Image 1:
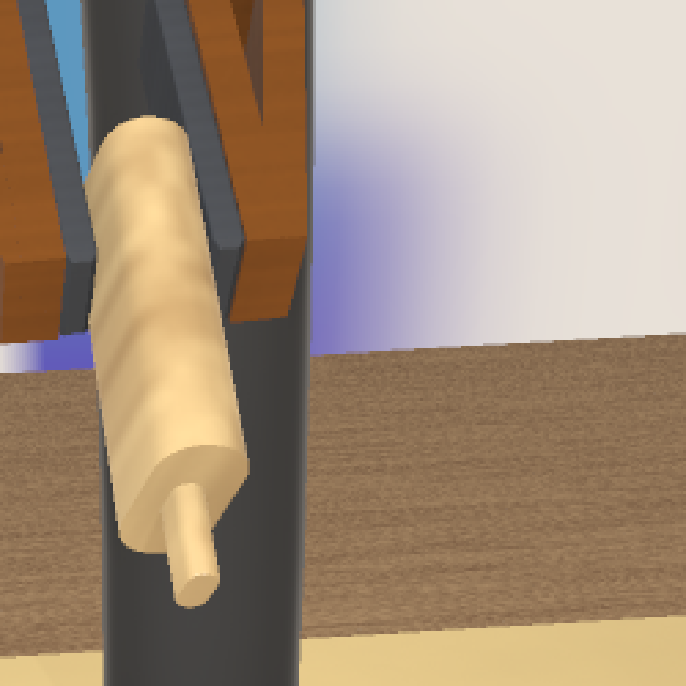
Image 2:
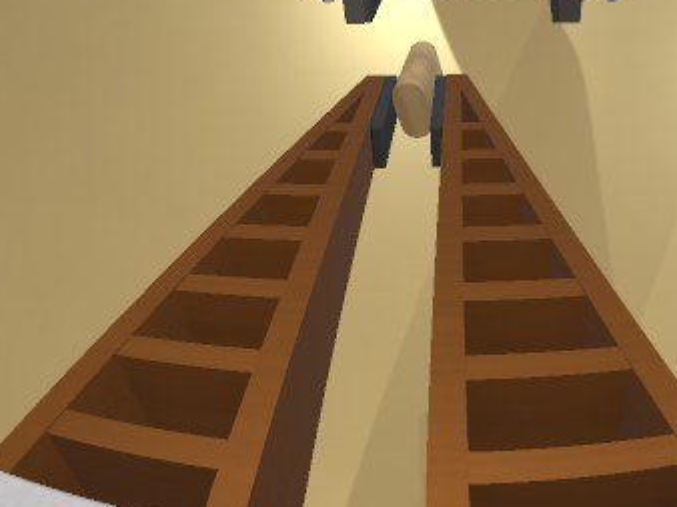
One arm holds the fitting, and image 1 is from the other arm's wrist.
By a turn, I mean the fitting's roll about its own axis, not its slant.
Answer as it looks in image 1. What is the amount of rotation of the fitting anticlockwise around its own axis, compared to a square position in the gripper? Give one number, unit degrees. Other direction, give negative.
-15
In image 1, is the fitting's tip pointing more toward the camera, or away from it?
toward
